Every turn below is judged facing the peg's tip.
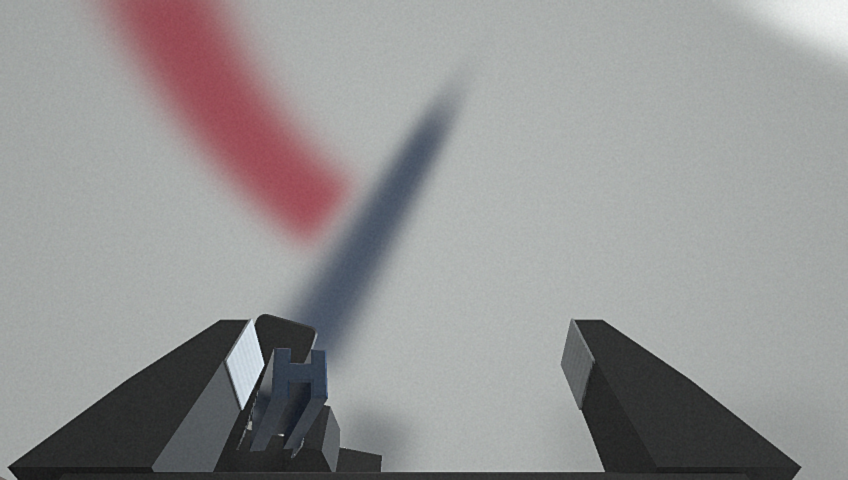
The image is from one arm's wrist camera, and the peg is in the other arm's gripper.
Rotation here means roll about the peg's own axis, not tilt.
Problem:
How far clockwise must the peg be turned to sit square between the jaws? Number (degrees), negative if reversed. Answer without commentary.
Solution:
13.2
